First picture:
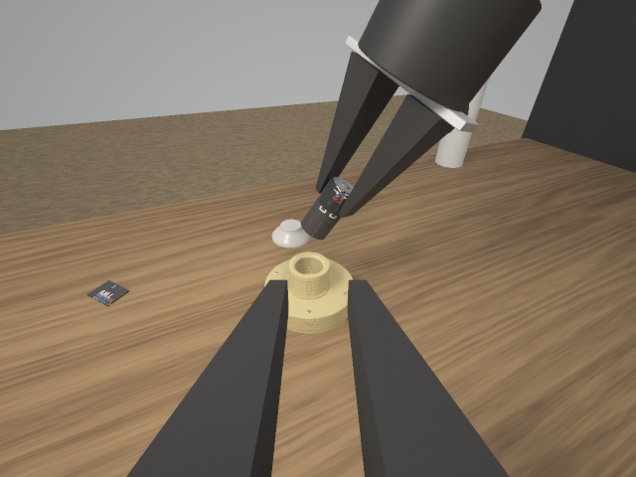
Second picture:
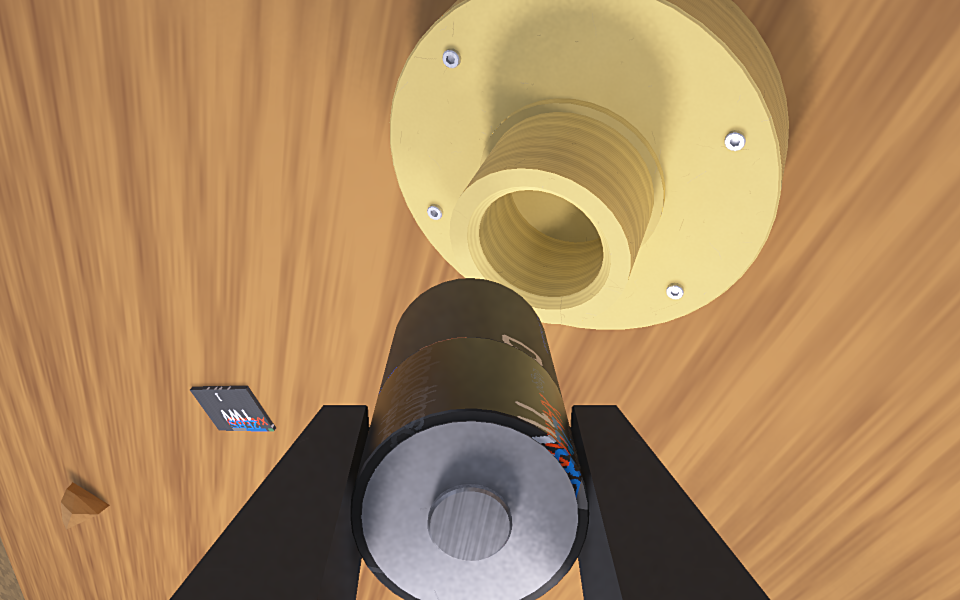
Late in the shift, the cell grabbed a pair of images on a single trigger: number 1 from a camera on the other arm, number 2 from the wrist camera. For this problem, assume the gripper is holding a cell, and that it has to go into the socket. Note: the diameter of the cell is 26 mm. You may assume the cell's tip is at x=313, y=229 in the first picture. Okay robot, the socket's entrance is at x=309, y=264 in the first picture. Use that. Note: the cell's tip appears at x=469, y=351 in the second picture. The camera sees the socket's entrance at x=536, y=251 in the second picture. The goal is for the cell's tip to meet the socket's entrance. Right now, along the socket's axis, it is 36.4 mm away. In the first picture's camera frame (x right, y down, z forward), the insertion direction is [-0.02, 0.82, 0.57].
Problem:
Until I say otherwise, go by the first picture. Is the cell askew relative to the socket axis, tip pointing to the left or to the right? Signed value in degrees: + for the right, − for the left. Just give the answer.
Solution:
-31

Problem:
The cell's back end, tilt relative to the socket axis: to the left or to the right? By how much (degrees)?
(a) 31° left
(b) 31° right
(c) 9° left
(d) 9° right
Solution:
b

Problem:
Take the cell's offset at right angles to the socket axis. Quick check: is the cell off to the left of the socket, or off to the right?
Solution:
It's off to the right.

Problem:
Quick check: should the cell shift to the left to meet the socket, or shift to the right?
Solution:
It should shift to the left.

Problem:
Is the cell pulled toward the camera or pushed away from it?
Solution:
pushed

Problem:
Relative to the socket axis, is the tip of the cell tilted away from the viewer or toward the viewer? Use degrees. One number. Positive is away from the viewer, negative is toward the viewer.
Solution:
-1

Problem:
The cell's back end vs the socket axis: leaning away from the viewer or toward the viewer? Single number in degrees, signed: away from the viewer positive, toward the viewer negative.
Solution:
+1
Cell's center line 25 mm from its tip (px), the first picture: x=328, y=208
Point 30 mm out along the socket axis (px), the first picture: x=309, y=238
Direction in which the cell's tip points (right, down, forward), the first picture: [-0.54, 0.70, 0.47]
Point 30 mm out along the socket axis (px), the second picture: x=486, y=348
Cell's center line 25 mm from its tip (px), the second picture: x=469, y=417
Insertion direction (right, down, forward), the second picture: [0.35, -0.62, 0.70]
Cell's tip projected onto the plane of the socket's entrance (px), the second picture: x=534, y=231
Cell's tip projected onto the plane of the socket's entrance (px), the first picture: x=312, y=261

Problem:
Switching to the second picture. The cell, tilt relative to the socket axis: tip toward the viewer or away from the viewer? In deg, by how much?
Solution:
29° away

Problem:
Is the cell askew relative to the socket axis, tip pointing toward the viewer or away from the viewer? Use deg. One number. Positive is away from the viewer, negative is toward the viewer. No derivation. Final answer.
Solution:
+29
